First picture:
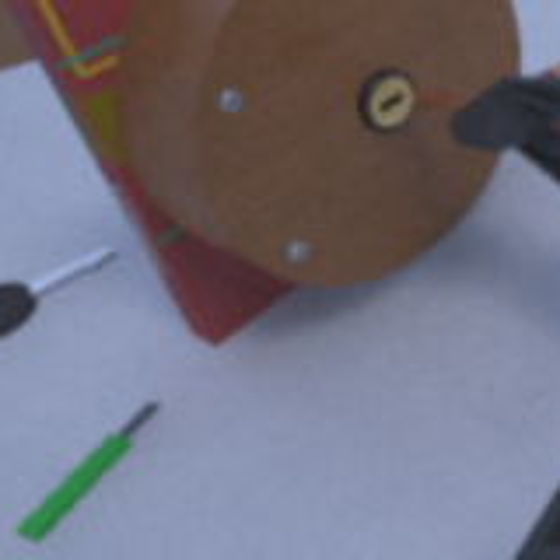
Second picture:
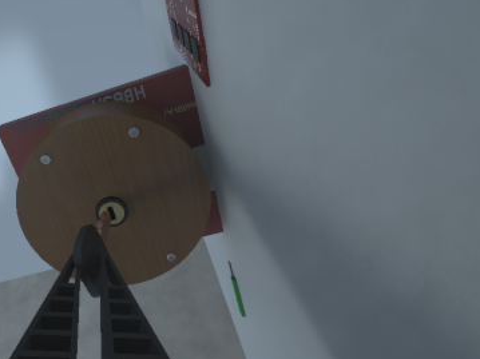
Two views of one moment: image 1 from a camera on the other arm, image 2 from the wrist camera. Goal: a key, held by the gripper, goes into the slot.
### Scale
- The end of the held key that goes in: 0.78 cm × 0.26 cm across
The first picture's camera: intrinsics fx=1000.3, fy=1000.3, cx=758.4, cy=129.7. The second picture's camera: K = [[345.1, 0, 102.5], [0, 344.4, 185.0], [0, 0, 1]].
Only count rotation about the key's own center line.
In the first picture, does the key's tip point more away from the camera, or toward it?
away
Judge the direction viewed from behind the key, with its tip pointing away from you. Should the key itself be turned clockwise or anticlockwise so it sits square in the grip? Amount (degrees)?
clockwise, 28°
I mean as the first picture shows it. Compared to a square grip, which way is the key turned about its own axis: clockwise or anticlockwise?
anticlockwise
